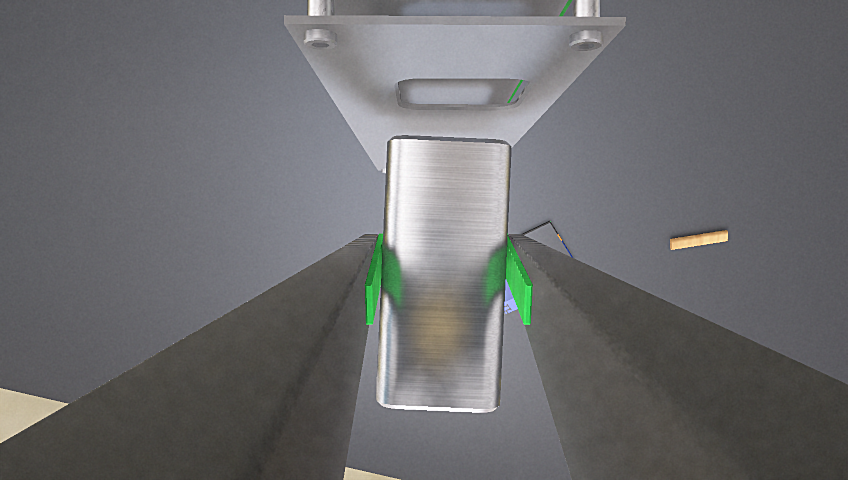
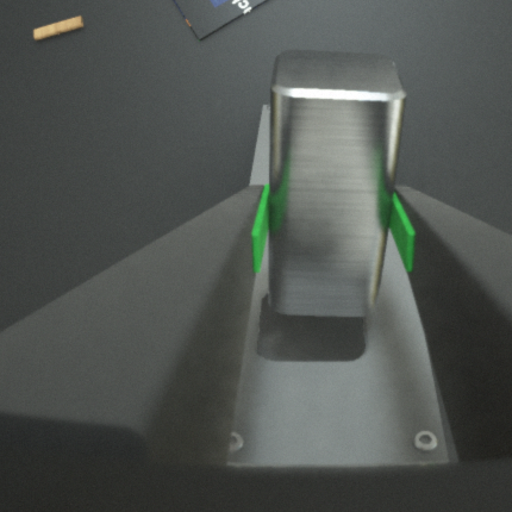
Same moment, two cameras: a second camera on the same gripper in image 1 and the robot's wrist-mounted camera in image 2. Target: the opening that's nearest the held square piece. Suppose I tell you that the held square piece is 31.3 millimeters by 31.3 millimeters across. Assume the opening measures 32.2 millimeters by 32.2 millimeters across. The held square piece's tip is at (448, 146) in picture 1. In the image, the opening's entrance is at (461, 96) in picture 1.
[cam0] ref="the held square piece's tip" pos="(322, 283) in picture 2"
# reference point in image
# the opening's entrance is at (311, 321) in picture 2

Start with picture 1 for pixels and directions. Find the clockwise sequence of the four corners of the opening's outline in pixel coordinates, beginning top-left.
(396, 79), (533, 79), (513, 109), (401, 109)
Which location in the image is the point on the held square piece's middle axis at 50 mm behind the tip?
(439, 332)
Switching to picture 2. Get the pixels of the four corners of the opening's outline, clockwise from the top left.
(262, 286), (359, 287), (367, 359), (255, 359)
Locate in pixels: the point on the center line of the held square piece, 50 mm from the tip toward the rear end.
(333, 131)
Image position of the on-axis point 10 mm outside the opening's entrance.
(311, 297)
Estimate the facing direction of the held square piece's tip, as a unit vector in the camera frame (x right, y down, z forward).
[-0.04, 0.85, 0.52]
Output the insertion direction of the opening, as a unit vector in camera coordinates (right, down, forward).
[0.00, 0.85, 0.52]
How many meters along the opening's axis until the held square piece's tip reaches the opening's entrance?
0.013 m
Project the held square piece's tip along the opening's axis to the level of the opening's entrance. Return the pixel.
(321, 313)
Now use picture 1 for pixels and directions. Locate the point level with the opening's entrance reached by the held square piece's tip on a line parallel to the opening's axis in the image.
(448, 99)
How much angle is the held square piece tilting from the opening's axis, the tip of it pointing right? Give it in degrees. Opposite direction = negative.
+2
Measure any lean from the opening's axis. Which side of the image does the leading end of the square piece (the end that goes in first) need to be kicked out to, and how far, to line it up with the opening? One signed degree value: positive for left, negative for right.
2°
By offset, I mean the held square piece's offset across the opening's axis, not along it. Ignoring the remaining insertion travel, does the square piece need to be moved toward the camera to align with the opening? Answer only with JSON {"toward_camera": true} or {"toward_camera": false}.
{"toward_camera": true}
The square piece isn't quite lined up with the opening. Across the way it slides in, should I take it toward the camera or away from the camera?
toward
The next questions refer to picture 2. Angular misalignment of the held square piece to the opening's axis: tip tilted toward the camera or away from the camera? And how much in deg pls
0°
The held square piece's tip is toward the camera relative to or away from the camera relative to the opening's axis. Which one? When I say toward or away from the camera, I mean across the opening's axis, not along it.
Away
